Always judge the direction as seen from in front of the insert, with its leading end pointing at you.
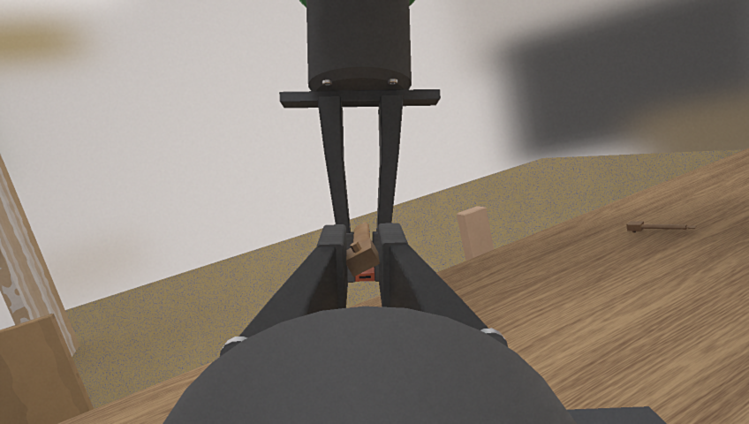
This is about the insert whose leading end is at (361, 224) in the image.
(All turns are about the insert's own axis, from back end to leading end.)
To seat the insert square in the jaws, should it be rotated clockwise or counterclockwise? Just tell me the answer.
counterclockwise
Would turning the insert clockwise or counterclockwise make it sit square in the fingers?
counterclockwise
